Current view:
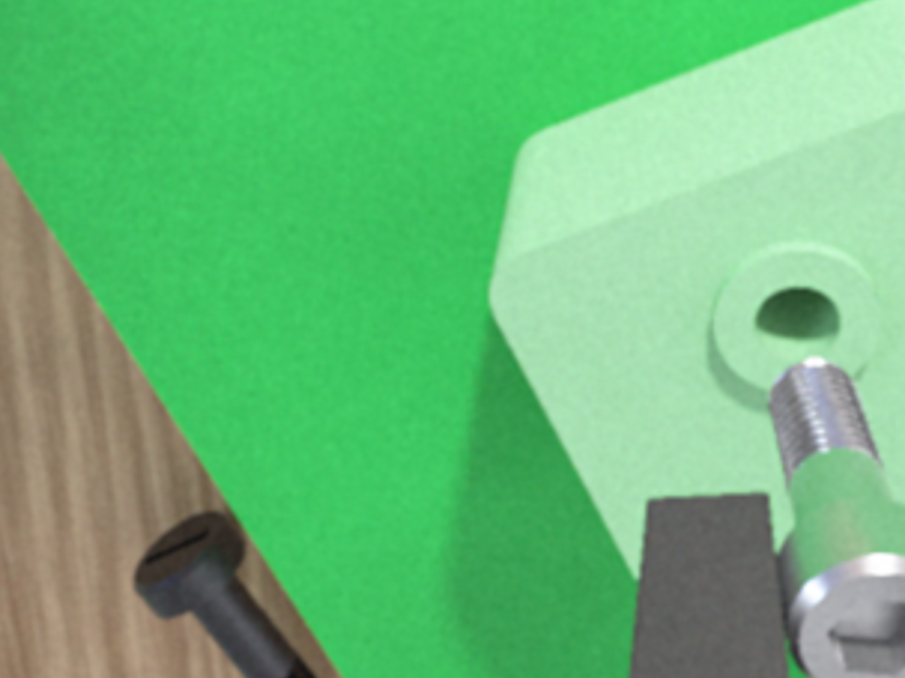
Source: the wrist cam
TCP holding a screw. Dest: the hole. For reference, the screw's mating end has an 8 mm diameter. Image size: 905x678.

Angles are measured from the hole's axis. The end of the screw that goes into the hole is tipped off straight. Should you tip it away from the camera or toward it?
toward
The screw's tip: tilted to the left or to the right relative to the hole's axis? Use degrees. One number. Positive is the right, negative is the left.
-3
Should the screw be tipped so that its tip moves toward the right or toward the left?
Its tip should move toward the right.
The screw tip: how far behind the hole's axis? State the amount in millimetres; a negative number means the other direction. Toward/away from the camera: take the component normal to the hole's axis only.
-4
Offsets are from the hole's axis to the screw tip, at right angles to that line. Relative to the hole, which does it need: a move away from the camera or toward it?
away
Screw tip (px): (811, 396)
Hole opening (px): (797, 323)
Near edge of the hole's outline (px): (791, 286)
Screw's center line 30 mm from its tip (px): (876, 626)
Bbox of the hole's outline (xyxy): [753, 286, 841, 360]
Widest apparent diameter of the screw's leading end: 89 px
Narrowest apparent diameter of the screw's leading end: 75 px
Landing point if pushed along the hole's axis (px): (794, 291)
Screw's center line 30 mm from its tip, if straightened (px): (853, 639)
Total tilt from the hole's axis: 4°
